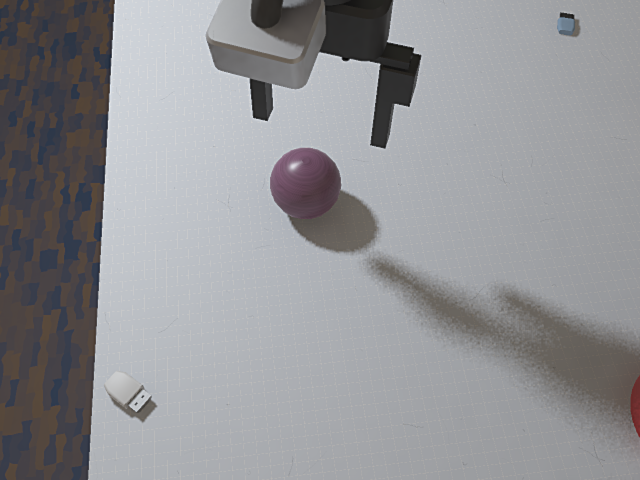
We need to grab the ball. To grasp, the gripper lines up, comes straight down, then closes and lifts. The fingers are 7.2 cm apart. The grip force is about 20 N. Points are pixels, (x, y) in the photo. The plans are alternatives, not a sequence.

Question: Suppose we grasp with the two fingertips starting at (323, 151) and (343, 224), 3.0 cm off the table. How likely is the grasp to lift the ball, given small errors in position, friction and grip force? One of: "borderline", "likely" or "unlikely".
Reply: unlikely

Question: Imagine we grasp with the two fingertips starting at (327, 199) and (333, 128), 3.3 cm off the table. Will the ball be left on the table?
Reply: Yes

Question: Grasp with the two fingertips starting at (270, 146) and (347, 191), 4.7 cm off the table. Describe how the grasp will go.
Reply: It slips out of the fingers as they lift.

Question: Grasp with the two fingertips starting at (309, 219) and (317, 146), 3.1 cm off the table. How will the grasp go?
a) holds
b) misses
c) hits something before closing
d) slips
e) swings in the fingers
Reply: a
